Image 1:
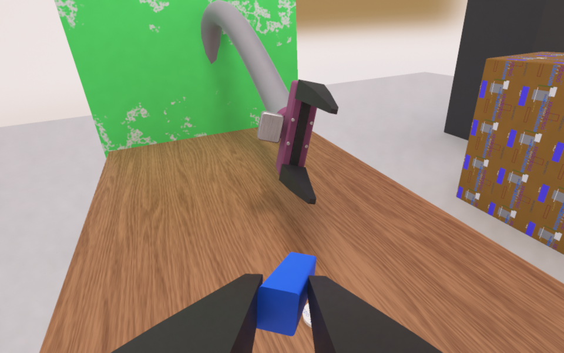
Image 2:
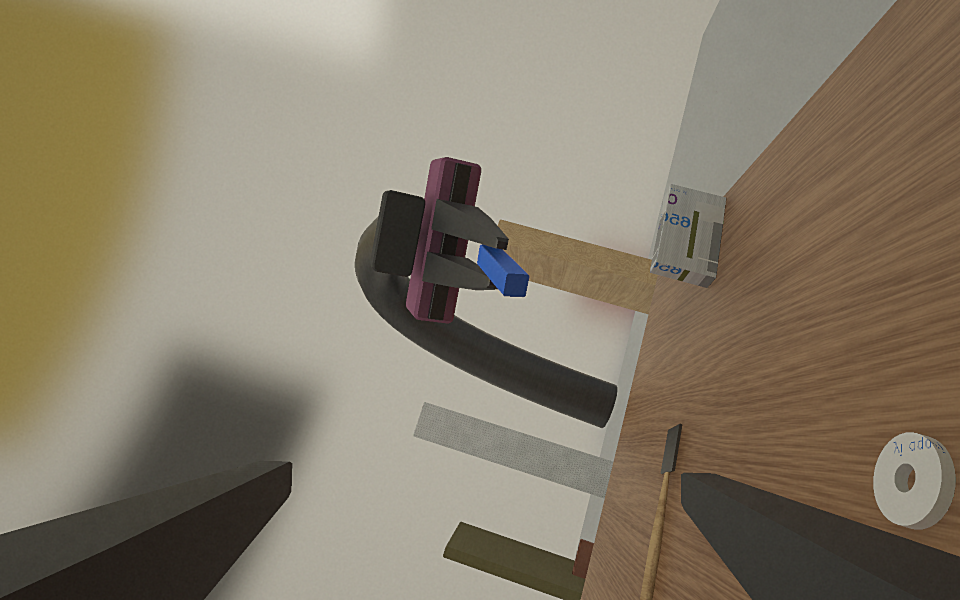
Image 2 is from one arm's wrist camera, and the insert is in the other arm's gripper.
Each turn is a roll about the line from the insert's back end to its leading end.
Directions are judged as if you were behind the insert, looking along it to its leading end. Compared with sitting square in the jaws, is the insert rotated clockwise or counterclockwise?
Clockwise
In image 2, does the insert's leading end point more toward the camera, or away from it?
Toward
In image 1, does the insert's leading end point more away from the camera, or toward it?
Away
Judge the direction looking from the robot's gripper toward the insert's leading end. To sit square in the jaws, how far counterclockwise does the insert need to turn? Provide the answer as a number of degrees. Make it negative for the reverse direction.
+6
